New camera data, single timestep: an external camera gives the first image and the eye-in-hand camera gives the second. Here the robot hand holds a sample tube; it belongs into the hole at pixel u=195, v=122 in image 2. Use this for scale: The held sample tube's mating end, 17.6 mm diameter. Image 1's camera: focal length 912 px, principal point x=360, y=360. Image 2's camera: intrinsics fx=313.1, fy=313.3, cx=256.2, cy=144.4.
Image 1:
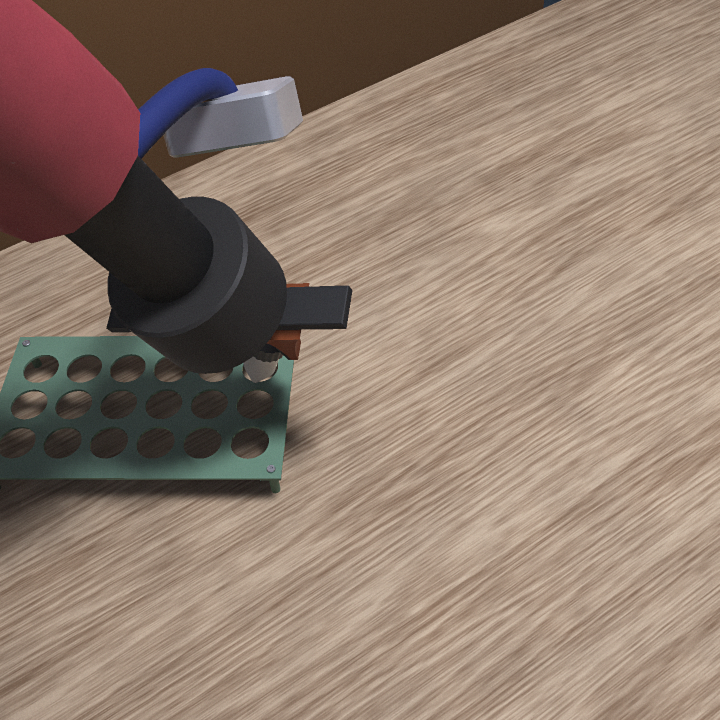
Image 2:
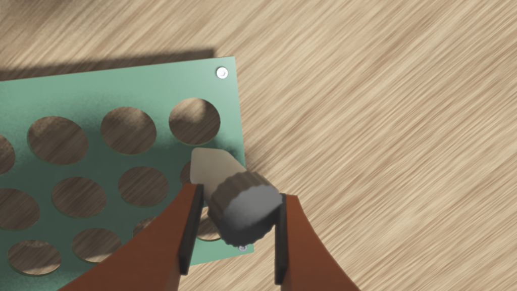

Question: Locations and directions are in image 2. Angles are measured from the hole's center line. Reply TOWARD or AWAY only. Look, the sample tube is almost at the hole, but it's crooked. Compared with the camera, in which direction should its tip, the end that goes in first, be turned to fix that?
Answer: AWAY
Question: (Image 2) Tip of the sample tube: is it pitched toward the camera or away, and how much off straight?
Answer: Toward, 5°
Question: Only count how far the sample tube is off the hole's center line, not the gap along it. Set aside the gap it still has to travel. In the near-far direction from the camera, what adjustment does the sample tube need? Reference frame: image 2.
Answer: Move it nearer the camera.
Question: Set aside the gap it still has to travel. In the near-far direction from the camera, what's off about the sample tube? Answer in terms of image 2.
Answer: It's too far from the camera.
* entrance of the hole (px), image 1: x=260, y=367
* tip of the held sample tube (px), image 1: x=254, y=379
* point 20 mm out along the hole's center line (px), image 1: x=254, y=344
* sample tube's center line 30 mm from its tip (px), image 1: x=264, y=350
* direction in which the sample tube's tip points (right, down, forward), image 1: [-0.26, 0.52, 0.81]
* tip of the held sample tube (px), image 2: x=196, y=152
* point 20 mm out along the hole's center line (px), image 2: x=197, y=142
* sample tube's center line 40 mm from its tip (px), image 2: x=245, y=208
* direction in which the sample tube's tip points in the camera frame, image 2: [-0.52, -0.41, 0.75]
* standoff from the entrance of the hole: 3.7 mm
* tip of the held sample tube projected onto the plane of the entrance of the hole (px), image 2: x=196, y=148
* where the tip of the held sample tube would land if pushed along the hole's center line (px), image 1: x=255, y=383
